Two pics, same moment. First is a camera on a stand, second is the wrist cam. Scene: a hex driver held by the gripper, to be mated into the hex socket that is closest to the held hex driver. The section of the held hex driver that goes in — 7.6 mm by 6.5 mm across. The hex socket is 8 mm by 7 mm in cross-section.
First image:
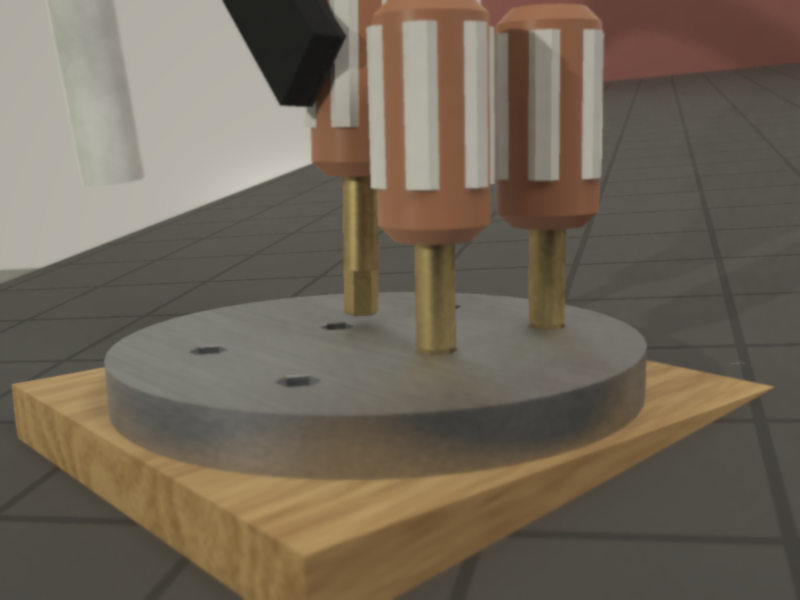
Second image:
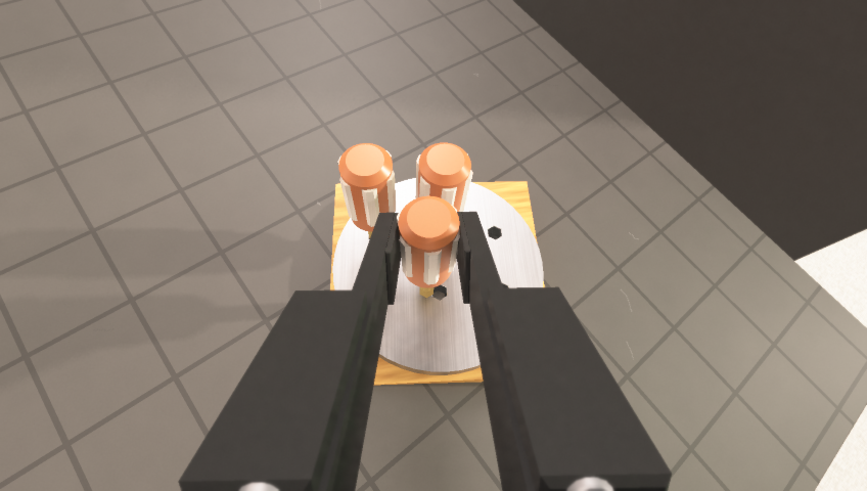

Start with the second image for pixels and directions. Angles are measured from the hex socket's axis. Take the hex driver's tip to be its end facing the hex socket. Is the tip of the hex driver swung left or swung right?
It's swung right.

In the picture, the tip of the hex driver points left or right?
right

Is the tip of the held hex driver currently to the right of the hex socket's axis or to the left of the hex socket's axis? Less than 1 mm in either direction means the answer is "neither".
left

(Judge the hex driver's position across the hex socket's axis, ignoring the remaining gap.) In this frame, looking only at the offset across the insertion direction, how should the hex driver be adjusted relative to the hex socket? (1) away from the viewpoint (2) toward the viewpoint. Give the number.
1

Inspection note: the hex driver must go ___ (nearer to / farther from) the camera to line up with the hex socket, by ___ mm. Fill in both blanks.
Farther from, 1.2 mm

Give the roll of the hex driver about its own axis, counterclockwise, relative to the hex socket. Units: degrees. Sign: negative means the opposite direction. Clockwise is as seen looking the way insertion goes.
-2
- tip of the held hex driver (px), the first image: [361, 313]
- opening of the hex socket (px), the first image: [337, 326]
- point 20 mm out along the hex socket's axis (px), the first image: [334, 233]
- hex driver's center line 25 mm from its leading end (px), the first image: [360, 199]
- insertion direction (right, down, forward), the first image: [0.02, 0.98, 0.19]
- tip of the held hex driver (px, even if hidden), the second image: [426, 290]
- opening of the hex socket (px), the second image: [439, 291]
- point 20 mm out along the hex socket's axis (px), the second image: [442, 277]
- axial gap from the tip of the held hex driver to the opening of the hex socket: 1.8 mm
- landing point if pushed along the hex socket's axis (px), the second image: [426, 292]
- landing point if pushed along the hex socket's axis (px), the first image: [361, 321]
